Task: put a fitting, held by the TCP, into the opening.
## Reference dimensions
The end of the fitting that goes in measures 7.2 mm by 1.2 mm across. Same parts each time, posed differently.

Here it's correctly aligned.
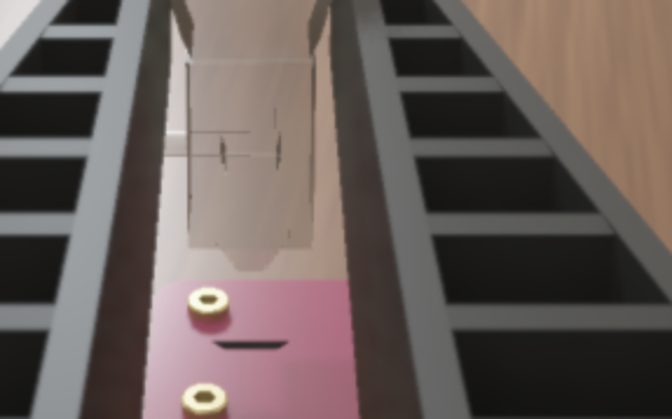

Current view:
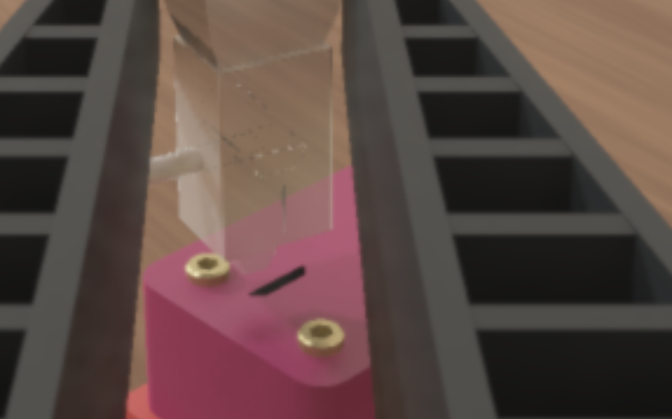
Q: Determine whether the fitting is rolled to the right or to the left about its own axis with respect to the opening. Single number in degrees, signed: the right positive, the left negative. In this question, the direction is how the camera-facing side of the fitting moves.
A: -15
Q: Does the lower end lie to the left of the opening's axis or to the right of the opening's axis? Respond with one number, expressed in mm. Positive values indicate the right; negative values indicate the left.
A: -2.4
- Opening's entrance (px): [280, 282]

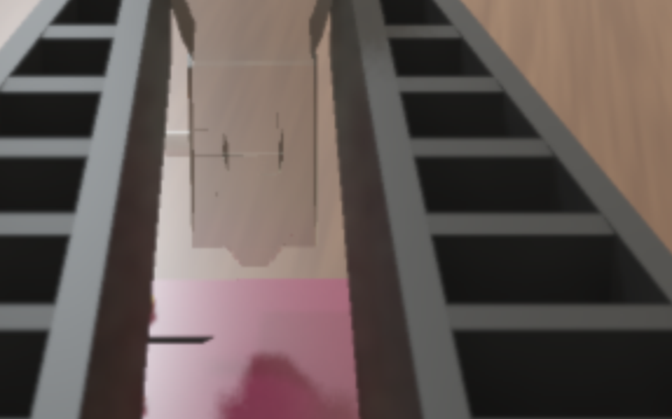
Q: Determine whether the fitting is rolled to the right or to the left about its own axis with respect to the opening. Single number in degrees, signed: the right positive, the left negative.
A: 0
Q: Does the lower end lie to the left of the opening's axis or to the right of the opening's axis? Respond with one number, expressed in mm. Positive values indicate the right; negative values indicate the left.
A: 7.7
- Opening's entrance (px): [174, 340]
